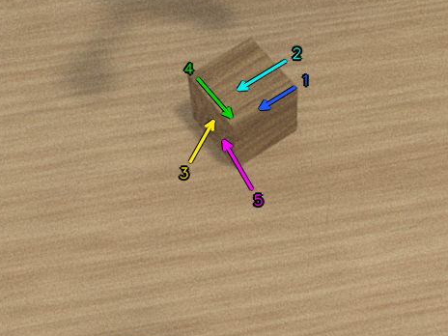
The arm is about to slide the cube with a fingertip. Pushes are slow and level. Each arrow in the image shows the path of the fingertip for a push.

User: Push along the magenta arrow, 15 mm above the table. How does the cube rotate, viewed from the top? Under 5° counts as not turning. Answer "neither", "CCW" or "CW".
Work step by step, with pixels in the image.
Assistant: The push goes from (251, 188) to (223, 141).
In the image, it goes mostly up.
The center of mass is at (243, 103). Projected to the push's height, it's at (244, 114).
The push's line passes left of the center of mass.
Pushing up, left of the center of mass, turns it clockwise.
Answer: CW
